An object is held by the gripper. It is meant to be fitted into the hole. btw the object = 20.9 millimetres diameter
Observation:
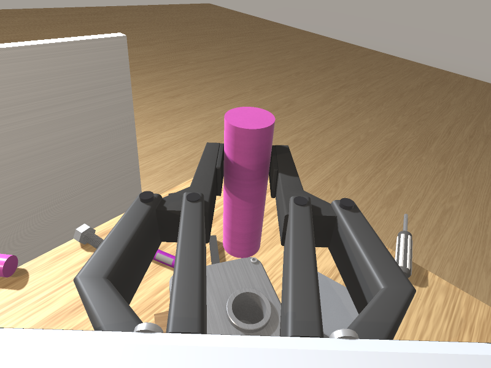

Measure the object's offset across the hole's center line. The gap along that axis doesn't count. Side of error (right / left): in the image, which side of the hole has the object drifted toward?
Left
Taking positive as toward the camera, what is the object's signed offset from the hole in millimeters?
-10 mm
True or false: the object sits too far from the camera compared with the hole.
True
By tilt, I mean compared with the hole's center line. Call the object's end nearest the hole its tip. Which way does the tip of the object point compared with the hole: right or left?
Right
